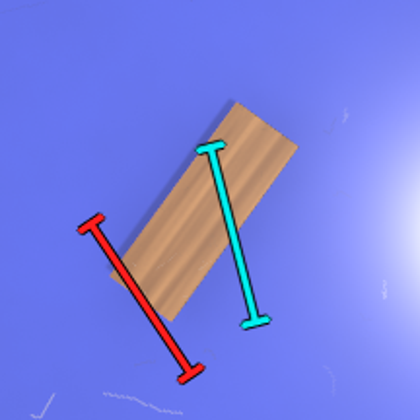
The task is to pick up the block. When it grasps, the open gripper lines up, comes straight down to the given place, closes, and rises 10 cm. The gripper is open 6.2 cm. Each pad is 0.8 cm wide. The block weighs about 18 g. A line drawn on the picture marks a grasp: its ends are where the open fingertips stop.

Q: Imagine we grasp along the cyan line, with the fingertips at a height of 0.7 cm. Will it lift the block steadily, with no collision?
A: No
